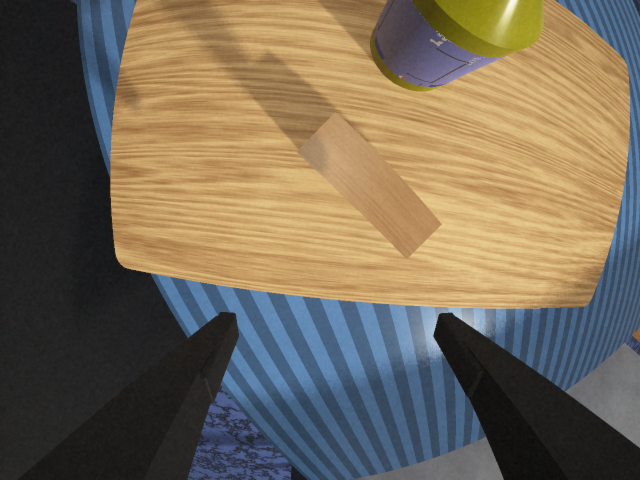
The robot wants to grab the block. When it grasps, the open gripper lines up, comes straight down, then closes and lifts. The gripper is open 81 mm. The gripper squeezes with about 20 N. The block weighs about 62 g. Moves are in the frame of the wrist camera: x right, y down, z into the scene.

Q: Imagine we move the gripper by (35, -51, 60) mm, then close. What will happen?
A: It's held firmly, and lifts cleanly.

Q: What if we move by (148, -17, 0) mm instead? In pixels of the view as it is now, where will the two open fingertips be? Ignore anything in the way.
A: (550, 274) and (617, 268)

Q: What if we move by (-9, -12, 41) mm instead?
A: (242, 280) and (391, 282)

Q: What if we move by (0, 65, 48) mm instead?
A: (267, 398) and (395, 397)

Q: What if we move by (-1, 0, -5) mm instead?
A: (231, 328) and (438, 328)

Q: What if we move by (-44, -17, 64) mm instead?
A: (201, 265) and (326, 269)

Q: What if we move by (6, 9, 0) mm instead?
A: (252, 347) and (445, 344)

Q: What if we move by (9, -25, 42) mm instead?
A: (275, 256) and (422, 258)

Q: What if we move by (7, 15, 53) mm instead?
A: (276, 323) and (410, 323)
